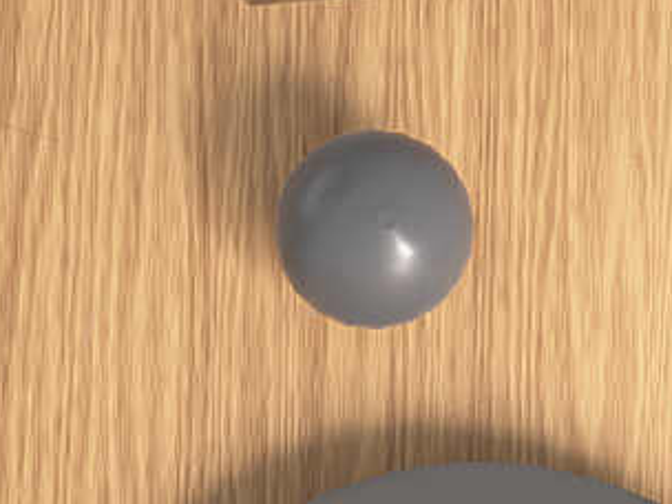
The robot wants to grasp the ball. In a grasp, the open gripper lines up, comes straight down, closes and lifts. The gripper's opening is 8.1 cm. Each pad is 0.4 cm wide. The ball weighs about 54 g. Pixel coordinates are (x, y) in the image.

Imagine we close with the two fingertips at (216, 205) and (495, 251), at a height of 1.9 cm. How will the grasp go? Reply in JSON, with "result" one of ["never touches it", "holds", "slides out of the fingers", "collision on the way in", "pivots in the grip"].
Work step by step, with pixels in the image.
Way in: clear.
The fingers overlap it by 3.6 cm from their tips.
Width at the pads: 5.5 cm
Once gripped, the pads press on it head-on.
Weight: about 54 g
Center of mass: (373, 229), 0.1 cm horizontally from the middle of where it's gripped
The pads can hold that.
Answer: {"result": "holds"}
